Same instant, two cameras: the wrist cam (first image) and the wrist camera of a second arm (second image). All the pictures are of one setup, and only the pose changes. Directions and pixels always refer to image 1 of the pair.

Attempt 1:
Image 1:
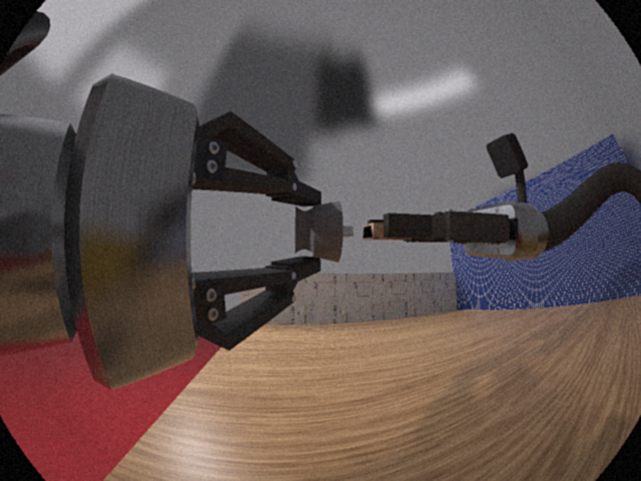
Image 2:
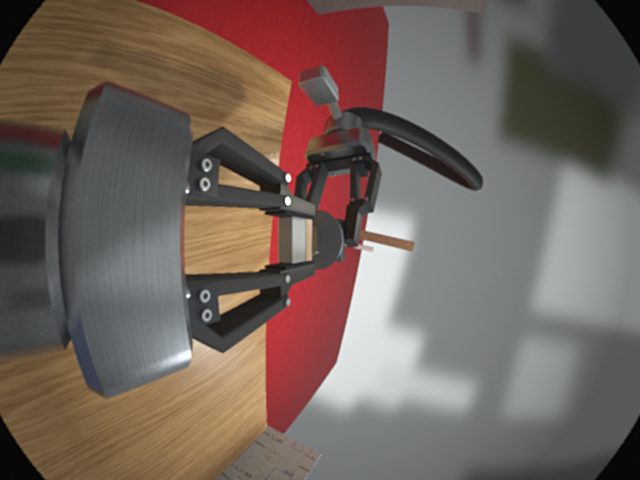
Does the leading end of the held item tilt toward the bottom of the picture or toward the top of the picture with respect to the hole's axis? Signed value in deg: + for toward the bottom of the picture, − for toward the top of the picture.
0.0
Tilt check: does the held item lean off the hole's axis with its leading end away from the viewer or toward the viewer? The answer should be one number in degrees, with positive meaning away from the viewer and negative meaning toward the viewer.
0.0

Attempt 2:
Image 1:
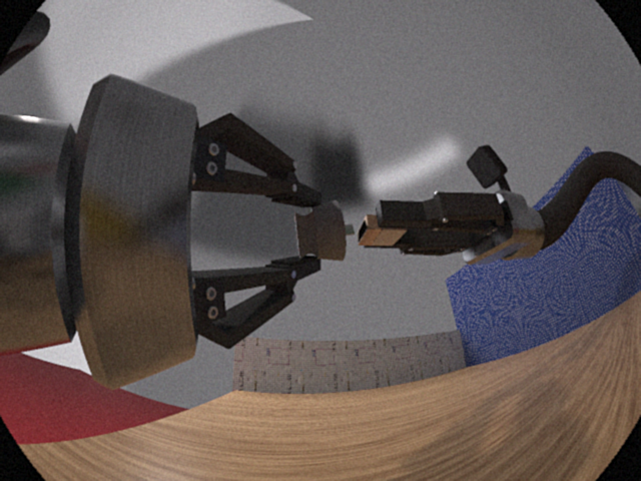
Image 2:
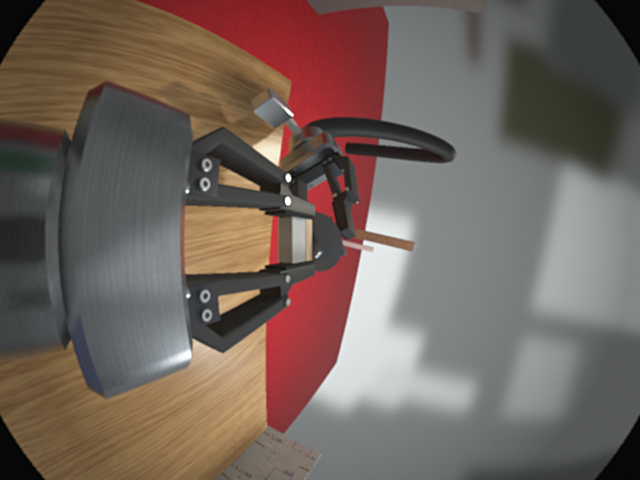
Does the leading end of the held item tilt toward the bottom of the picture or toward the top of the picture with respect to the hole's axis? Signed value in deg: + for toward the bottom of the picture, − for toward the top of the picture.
-7.0
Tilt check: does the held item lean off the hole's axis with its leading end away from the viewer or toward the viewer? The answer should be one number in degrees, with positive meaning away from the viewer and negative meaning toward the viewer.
3.0

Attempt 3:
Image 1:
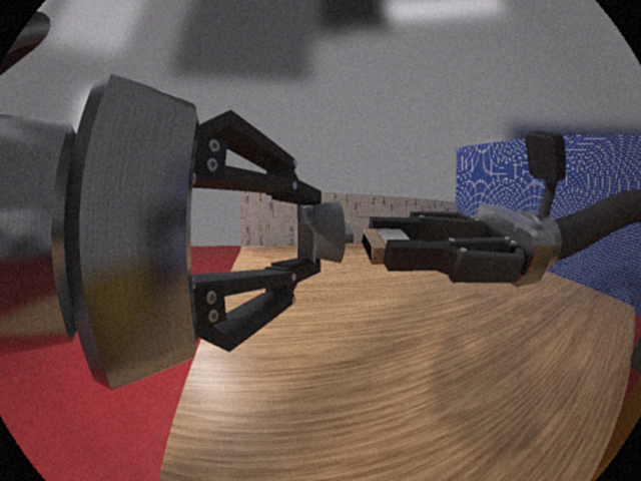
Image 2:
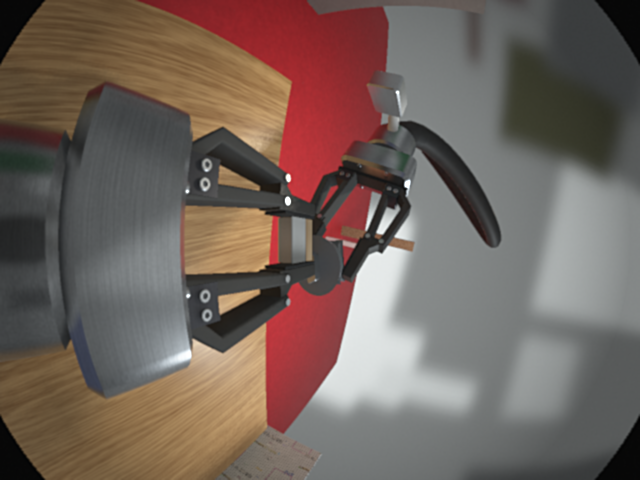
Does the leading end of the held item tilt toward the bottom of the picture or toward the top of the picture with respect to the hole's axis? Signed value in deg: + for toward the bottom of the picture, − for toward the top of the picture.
-1.0
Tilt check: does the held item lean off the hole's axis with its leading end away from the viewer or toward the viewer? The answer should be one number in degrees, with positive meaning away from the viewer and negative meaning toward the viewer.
3.4

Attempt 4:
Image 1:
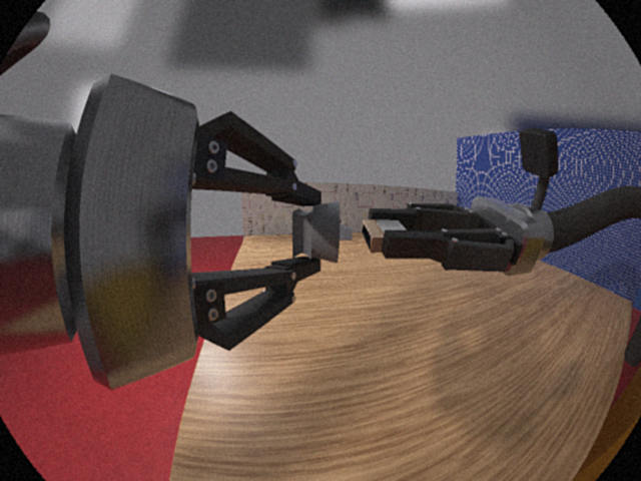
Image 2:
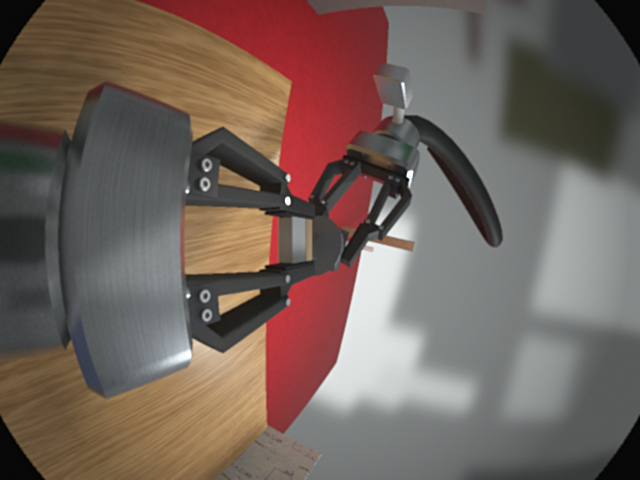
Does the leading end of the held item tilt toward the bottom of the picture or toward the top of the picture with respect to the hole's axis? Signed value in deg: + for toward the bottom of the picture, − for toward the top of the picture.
1.4
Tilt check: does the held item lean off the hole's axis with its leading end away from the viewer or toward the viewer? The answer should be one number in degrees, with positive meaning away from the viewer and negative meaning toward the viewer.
-3.7
